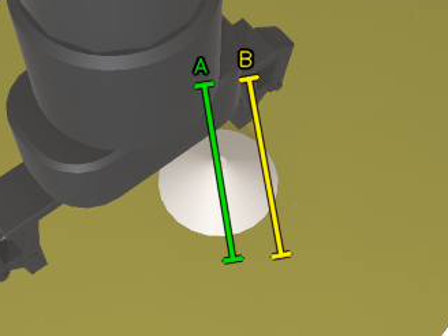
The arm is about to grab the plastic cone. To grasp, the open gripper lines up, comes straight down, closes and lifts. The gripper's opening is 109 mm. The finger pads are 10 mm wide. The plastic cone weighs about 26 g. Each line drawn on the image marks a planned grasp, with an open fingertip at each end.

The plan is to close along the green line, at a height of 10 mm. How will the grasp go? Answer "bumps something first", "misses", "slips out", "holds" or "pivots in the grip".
slips out
